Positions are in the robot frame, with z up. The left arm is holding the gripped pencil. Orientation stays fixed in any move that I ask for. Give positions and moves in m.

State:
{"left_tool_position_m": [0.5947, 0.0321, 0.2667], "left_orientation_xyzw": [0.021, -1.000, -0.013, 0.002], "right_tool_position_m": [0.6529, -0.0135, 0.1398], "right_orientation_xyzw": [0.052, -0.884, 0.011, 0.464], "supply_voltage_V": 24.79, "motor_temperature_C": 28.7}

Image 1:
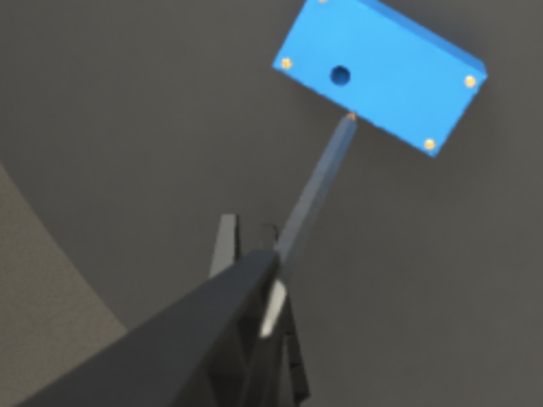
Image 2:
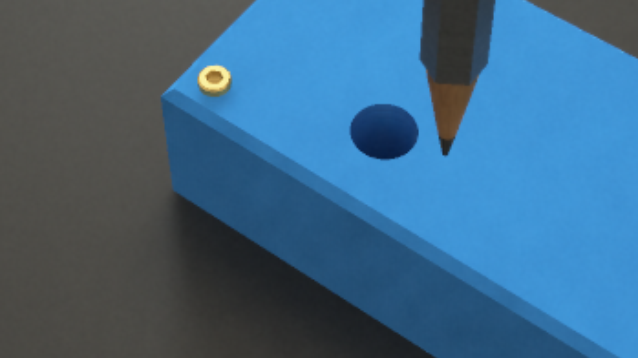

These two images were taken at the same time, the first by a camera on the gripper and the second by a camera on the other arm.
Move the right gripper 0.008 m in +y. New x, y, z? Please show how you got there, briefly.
Now at [0.6529, -0.0135, 0.1398]
Move by [0.0000, 0.0080, 0.0000]
x: 0.6529 + 0.0000 = 0.6529
y: -0.0135 + 0.0080 = -0.0055
z: 0.1398 + 0.0000 = 0.1398
So: [0.6529, -0.0055, 0.1398]
